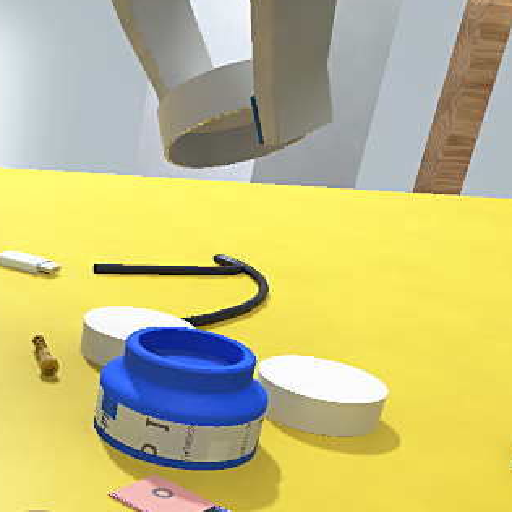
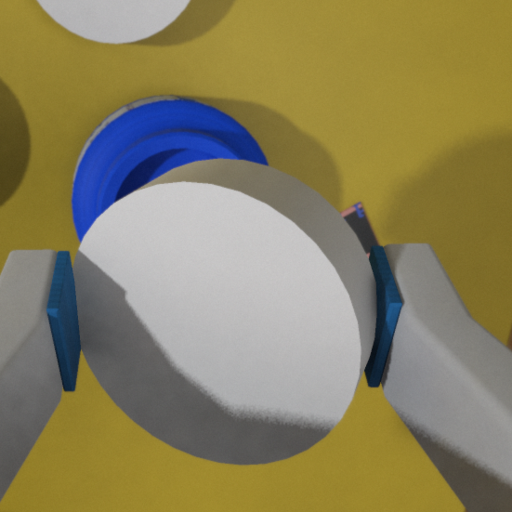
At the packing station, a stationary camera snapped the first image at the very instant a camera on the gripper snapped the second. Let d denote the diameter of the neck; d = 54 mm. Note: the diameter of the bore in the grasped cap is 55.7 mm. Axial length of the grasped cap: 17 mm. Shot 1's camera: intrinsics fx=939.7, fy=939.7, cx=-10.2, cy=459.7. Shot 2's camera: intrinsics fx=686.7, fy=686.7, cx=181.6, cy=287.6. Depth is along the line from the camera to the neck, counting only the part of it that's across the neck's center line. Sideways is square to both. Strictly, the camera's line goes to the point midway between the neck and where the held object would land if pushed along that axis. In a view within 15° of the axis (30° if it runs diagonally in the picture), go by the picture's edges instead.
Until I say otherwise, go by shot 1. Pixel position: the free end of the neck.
(191, 346)
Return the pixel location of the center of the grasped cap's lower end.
(241, 138)
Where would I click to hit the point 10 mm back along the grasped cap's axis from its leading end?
(237, 112)
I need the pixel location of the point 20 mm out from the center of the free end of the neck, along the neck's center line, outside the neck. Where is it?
(200, 300)
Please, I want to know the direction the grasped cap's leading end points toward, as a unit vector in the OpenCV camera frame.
[0.15, 0.99, -0.05]
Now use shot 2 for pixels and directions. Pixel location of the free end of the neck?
(181, 217)
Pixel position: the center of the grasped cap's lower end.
(234, 297)
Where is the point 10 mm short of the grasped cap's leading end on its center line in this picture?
(216, 318)
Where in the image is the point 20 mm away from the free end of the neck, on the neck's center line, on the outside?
(190, 234)
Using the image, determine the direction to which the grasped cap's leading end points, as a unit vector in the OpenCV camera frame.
[0.42, -0.40, 0.82]
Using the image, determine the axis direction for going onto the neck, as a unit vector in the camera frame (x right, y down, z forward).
[-0.13, -0.34, 0.93]
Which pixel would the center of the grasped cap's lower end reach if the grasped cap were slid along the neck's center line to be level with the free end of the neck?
(182, 206)
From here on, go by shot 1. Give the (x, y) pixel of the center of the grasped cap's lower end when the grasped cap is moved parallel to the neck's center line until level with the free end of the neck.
(199, 346)
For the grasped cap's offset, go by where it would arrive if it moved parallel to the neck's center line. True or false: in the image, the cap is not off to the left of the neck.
True
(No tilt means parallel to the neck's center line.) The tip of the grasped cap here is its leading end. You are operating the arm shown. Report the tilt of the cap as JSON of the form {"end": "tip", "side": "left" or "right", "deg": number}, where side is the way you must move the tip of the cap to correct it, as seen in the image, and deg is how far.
{"end": "tip", "side": "left", "deg": 20.3}
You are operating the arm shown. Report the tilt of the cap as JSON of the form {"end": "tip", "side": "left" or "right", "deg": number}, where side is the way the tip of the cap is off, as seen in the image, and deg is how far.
{"end": "tip", "side": "right", "deg": 20.3}
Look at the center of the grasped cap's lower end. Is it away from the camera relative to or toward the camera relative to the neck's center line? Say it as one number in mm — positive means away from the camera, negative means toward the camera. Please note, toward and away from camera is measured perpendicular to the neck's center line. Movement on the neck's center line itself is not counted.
1.7
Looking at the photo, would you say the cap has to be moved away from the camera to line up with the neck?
No
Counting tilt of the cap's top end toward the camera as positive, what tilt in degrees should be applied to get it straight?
26.2°
